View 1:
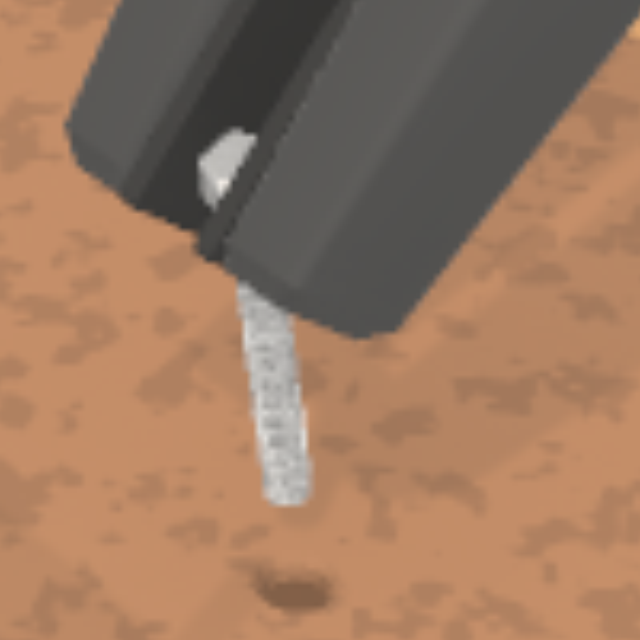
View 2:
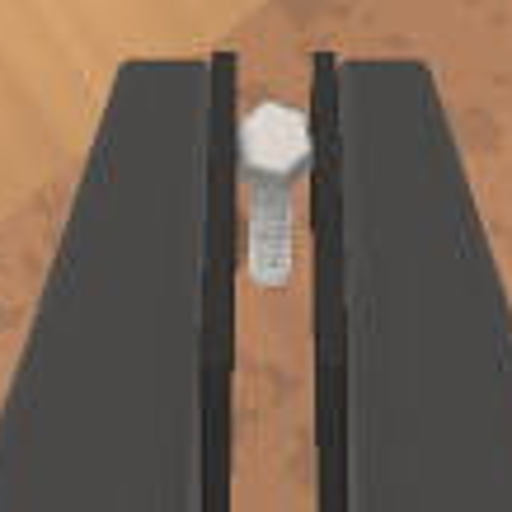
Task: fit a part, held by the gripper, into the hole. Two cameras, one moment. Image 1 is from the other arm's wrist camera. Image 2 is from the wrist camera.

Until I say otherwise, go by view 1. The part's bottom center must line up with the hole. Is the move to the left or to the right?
Right
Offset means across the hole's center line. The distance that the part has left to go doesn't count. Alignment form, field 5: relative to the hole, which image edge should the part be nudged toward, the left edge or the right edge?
Right edge
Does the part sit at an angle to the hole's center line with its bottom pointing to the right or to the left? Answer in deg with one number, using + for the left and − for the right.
-7
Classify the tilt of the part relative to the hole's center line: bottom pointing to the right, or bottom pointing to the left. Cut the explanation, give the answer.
Right
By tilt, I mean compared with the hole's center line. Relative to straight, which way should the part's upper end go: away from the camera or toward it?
Its upper end should go away from the camera.
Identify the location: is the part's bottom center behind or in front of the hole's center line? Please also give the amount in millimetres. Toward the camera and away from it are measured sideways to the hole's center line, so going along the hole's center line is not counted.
4.4 mm behind
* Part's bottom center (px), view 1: (288, 491)
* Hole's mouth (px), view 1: (297, 582)
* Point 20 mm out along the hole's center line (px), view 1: (308, 322)
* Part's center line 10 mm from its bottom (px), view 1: (273, 374)
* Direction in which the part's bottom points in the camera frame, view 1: [0.05, 0.68, 0.73]
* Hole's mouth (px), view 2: (218, 241)
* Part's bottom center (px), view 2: (269, 268)
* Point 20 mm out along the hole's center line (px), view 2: (212, 192)
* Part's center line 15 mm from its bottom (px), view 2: (271, 199)
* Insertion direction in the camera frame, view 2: [-0.02, 0.30, 0.95]
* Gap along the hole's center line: 3.5 mm
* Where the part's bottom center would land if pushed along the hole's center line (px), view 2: (269, 275)
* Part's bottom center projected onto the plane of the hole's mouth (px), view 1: (286, 534)
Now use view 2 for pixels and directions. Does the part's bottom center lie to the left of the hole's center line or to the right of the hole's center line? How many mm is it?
3.7 mm right
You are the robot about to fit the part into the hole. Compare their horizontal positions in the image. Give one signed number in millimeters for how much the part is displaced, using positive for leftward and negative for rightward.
-3.7 mm
